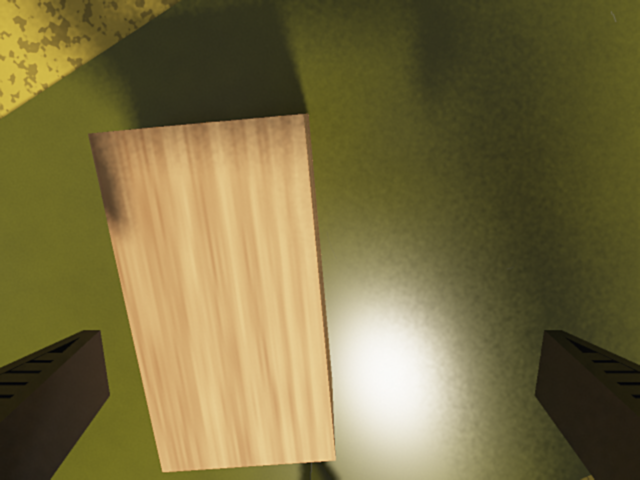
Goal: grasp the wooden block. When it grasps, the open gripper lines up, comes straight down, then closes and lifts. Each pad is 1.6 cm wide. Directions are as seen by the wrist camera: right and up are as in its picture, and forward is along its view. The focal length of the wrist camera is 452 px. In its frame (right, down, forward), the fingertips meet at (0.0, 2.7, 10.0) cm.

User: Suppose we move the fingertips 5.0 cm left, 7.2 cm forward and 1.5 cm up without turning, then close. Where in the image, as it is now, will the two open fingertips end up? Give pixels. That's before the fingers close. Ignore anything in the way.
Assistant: (63, 271) and (315, 271)

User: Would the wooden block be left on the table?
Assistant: Yes.
